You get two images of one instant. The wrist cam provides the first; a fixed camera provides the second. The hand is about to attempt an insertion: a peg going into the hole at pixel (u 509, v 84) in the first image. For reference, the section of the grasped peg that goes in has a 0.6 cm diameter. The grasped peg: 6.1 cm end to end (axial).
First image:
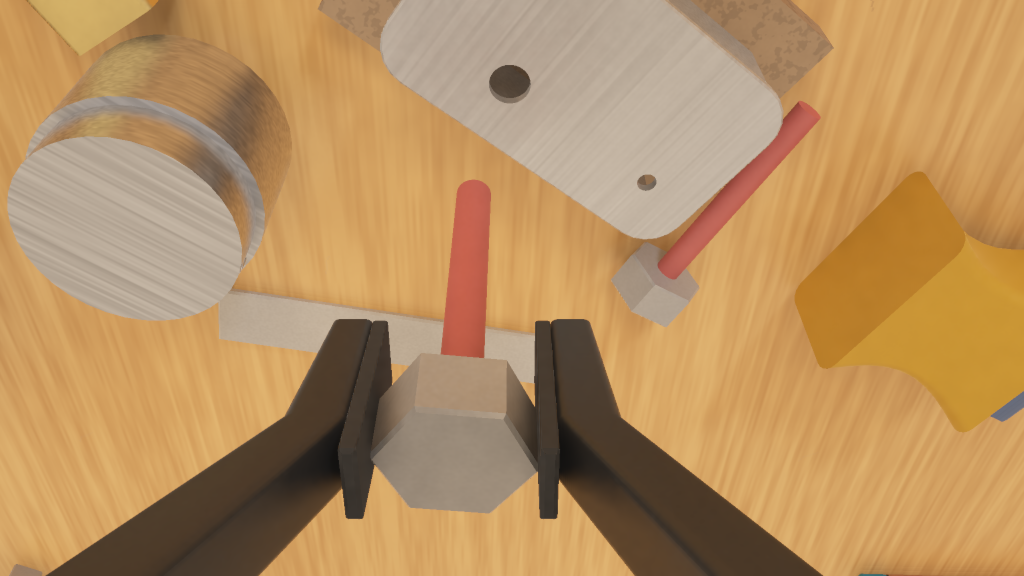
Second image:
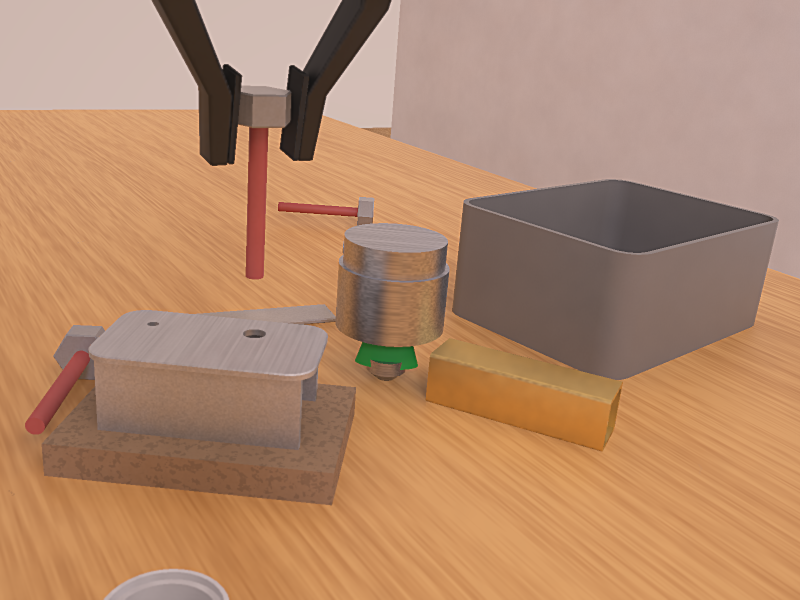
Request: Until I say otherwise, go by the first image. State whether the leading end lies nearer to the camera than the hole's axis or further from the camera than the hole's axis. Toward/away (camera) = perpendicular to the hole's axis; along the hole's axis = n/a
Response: Further

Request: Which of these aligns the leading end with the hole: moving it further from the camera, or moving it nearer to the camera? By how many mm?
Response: Nearer, 14 mm

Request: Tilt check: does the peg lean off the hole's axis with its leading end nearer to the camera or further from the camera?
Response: Further

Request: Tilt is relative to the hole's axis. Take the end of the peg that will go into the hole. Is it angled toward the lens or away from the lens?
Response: Away from the lens

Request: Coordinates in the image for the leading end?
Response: x=473, y=194

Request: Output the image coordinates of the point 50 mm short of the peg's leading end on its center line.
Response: x=459, y=397

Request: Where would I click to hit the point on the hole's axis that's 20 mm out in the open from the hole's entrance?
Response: x=508, y=141

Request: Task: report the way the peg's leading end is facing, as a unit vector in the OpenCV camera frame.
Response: [0.00, -0.61, 0.79]

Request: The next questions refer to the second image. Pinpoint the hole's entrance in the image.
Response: x=254, y=333

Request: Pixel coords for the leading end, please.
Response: x=254, y=276

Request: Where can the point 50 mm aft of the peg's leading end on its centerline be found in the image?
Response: x=258, y=127

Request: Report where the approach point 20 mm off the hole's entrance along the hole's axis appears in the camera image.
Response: x=255, y=275

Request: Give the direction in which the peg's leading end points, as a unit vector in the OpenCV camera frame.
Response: [-0.09, 0.93, 0.36]

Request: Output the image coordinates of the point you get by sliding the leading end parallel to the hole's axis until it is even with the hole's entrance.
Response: x=253, y=316

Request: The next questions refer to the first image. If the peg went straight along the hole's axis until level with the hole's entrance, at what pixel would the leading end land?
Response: x=476, y=152

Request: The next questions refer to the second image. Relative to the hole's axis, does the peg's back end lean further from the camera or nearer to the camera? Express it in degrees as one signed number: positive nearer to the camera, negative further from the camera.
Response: +1
